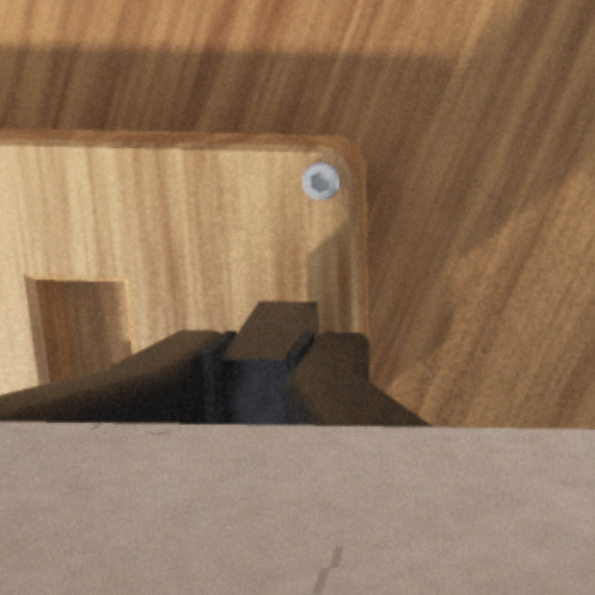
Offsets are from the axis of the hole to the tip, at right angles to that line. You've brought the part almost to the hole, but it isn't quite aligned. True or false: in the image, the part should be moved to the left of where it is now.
True
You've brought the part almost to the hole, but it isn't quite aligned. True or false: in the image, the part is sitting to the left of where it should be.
False
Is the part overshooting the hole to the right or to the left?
right
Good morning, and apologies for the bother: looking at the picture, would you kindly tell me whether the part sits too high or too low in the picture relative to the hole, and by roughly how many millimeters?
Too high, by 1.9 mm
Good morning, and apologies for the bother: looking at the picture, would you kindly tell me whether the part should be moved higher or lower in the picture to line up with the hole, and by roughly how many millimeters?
Lower, by 1.9 mm
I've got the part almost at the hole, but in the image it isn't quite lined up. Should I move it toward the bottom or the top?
bottom
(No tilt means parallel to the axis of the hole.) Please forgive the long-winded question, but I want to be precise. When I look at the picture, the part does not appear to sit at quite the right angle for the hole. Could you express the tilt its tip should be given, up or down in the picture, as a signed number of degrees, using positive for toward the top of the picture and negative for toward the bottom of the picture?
-2°
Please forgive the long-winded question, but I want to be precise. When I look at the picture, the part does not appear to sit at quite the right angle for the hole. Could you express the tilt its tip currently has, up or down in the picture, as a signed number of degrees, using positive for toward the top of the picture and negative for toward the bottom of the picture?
+2°
